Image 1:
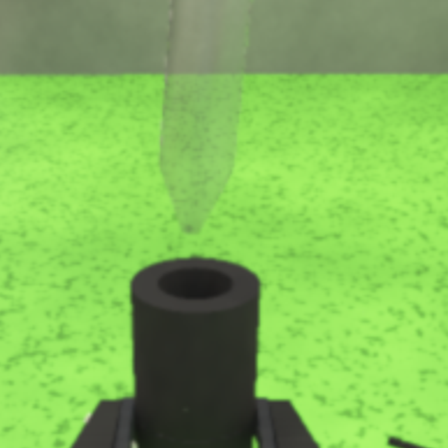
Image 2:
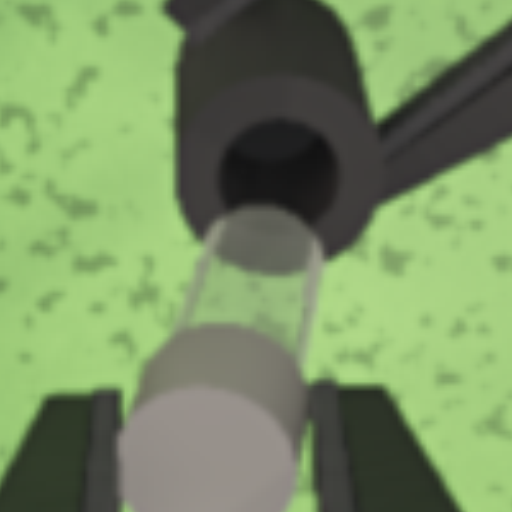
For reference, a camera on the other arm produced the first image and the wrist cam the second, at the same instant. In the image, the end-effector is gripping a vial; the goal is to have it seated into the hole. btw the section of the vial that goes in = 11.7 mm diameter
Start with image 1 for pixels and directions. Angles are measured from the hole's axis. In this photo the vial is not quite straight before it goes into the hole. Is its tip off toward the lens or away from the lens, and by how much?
Toward the lens, 6°
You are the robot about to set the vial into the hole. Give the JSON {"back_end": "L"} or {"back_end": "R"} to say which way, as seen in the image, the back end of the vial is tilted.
{"back_end": "R"}
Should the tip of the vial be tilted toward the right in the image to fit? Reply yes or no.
yes
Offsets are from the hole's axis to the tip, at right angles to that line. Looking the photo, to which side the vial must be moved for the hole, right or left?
Right
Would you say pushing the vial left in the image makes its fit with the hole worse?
Yes
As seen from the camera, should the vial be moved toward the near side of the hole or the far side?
near
